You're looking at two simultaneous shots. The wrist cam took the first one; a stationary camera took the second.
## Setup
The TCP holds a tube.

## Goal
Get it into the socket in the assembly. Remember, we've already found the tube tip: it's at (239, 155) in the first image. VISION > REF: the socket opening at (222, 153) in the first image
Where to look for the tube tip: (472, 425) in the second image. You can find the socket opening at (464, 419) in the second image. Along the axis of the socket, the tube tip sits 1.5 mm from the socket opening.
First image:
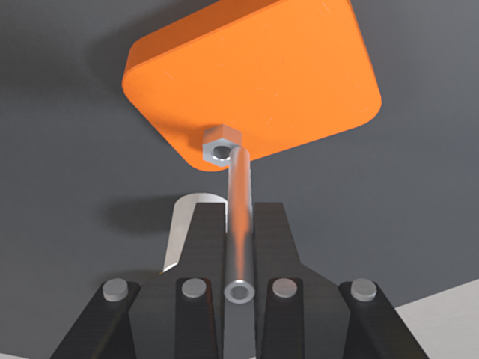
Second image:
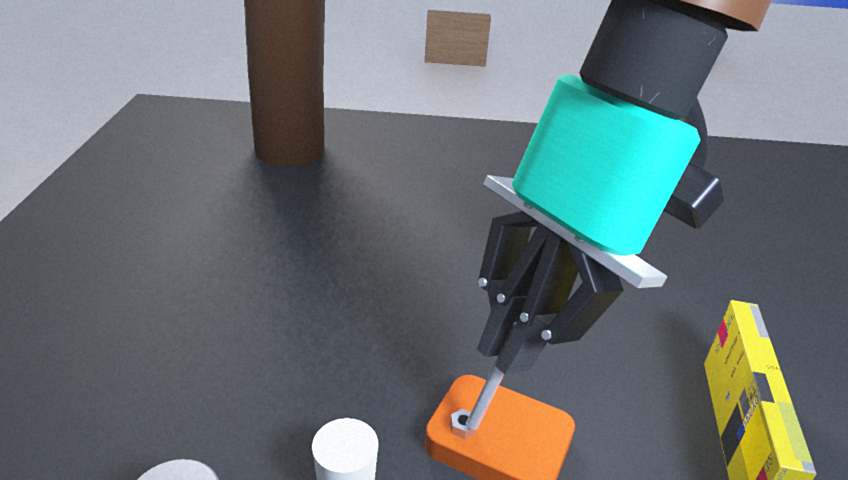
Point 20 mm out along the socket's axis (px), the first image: (220, 198)
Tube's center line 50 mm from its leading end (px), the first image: (239, 245)
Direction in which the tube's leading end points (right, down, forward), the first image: [0.00, -0.51, 0.86]
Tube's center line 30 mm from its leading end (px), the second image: (492, 382)
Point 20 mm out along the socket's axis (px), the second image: (467, 395)
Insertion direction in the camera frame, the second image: [-0.06, 0.82, 0.57]
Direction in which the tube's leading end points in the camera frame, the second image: [-0.35, 0.87, 0.35]
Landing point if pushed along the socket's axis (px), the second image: (471, 426)
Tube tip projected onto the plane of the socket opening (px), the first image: (239, 152)

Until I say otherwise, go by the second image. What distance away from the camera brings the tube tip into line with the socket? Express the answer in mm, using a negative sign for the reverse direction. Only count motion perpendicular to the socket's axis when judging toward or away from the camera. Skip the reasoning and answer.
+4.1

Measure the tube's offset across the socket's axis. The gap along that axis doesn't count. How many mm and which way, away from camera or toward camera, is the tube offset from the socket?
4.1 mm toward the camera.

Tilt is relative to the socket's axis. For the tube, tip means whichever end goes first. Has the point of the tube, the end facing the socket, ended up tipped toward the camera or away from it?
Toward the camera

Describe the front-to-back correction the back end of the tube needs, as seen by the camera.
Leaning toward the camera

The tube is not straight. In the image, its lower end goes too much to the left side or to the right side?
left

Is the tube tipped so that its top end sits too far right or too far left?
right

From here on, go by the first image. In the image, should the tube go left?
Yes

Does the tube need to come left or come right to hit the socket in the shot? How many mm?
Left, 6.2 mm
